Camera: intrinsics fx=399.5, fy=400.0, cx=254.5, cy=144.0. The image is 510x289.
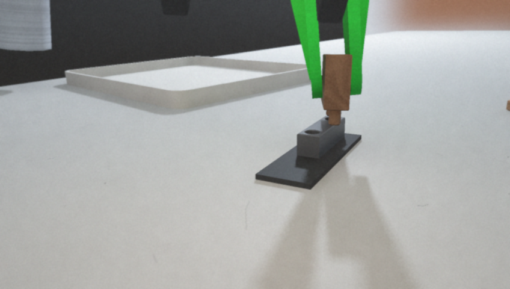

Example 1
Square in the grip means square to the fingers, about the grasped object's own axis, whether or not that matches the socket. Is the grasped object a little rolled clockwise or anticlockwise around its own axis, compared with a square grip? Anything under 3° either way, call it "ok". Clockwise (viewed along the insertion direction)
ok
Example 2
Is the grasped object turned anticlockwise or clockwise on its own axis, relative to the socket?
anticlockwise
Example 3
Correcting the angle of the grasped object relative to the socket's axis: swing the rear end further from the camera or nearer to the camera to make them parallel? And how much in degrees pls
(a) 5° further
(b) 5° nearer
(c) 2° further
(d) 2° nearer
b
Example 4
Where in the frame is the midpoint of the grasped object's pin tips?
[332, 120]
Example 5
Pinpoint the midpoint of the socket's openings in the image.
[322, 124]
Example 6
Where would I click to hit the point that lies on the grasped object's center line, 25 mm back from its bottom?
[335, 62]
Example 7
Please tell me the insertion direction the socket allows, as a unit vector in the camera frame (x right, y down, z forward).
[0.03, 0.95, 0.30]
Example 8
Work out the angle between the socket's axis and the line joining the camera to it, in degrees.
75°
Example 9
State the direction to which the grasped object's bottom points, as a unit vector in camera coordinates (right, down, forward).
[-0.01, 0.97, 0.23]
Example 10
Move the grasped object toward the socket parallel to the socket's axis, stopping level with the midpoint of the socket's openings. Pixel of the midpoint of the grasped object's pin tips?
[332, 124]
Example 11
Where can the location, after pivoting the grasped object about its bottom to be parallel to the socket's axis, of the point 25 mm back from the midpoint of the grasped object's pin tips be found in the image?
[334, 62]
